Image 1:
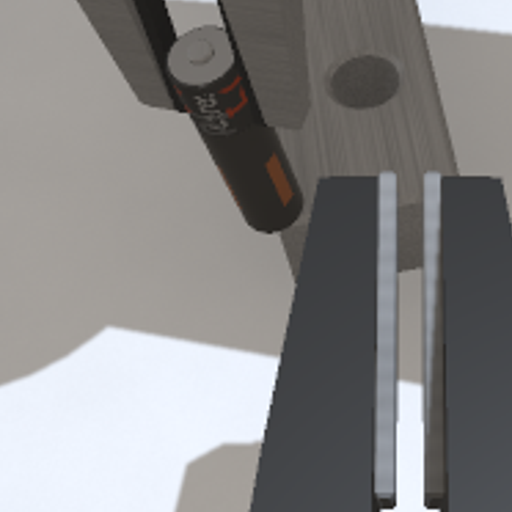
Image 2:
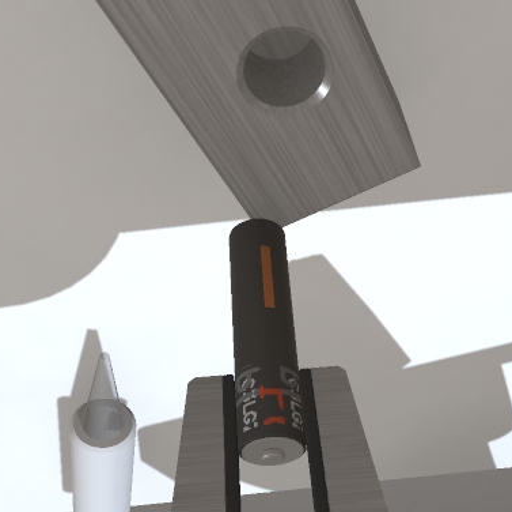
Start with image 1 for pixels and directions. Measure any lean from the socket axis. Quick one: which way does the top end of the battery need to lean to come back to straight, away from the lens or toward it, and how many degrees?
Away from the lens, 5.5°

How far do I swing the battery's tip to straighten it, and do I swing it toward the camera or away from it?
5.5°, toward the camera

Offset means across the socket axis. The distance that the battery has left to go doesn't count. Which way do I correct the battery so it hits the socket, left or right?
right

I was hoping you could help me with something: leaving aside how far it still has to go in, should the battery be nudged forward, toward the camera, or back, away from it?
back

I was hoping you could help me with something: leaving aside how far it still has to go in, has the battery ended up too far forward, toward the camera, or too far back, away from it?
forward

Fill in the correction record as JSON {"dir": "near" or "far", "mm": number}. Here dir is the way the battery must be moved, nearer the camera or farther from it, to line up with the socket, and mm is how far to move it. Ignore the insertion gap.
{"dir": "far", "mm": 24}

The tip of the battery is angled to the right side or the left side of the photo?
It is angled to the right side.
